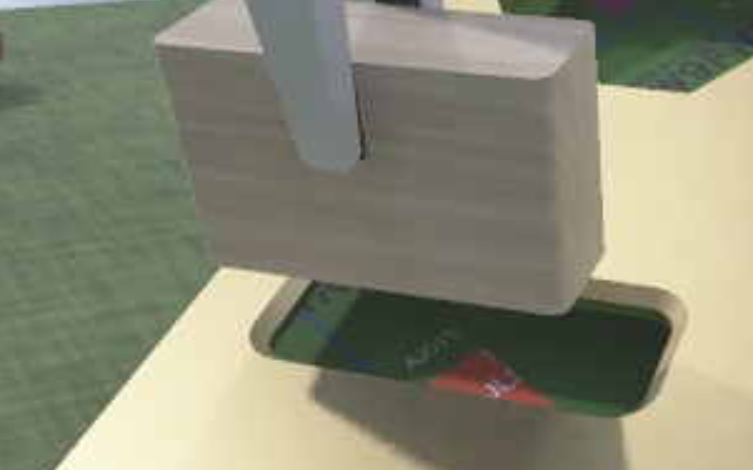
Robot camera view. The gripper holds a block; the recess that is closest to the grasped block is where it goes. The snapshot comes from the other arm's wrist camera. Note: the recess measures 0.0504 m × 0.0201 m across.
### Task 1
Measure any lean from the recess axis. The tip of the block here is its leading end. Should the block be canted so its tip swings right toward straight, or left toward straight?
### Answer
Right
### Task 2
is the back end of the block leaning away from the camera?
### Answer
yes
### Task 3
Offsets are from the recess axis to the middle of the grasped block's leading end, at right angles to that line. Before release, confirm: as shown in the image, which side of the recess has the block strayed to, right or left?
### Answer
Left
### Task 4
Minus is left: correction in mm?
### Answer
5.6 mm
